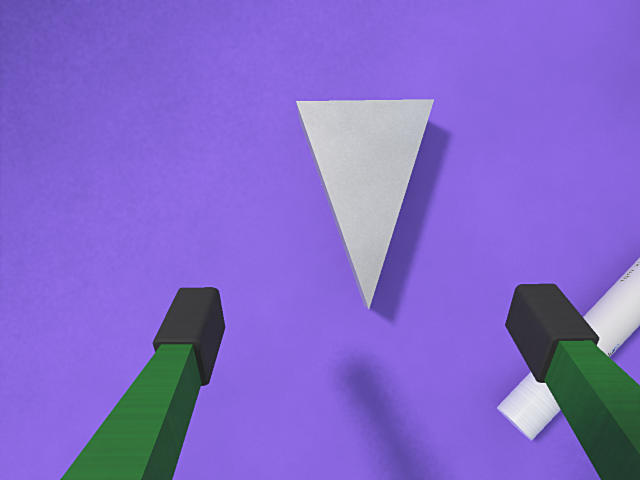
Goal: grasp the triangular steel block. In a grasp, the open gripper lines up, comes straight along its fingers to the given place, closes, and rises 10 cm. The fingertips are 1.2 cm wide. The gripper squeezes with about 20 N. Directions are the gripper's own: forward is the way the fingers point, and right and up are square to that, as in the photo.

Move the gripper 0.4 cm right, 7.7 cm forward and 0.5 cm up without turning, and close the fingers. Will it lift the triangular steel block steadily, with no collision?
Yes

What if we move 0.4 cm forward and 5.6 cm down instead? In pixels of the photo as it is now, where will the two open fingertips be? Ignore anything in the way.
(247, 427) and (468, 425)

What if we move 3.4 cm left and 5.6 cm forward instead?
(164, 214) and (361, 212)

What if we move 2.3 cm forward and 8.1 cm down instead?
(260, 425) and (444, 424)
